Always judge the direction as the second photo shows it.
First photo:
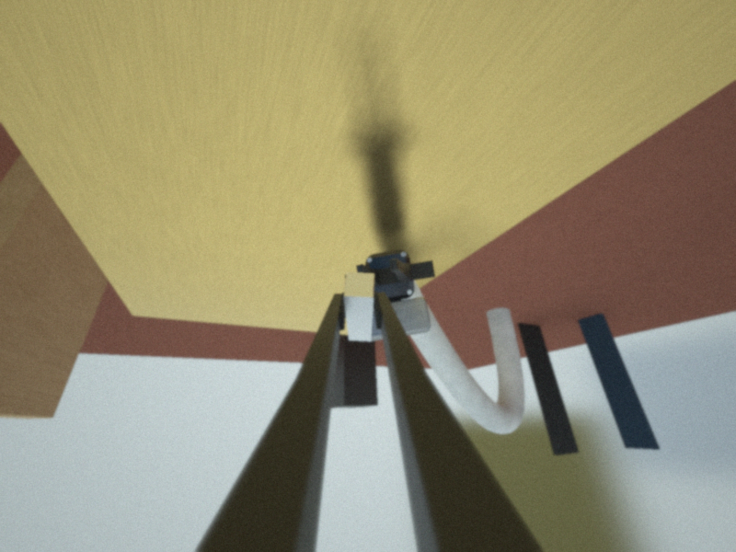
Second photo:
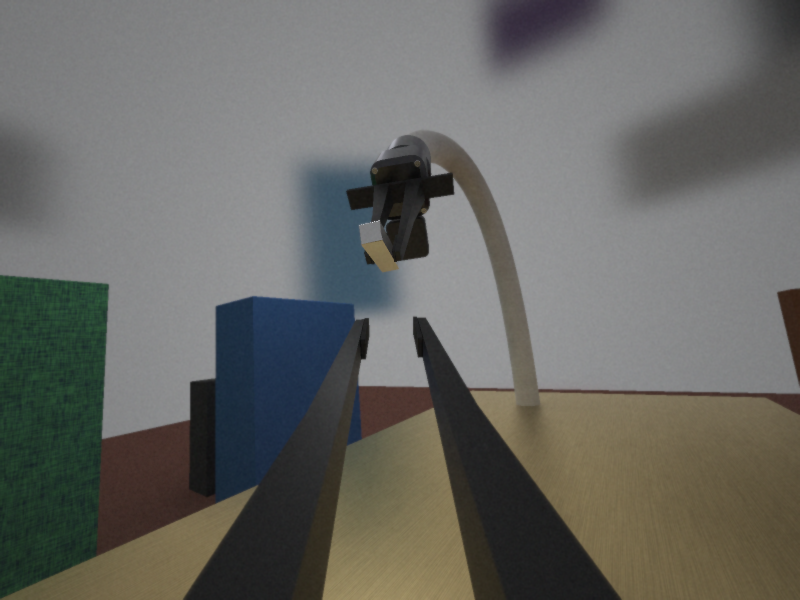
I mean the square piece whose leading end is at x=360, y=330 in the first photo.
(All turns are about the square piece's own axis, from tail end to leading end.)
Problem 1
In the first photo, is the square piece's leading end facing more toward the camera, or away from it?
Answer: away
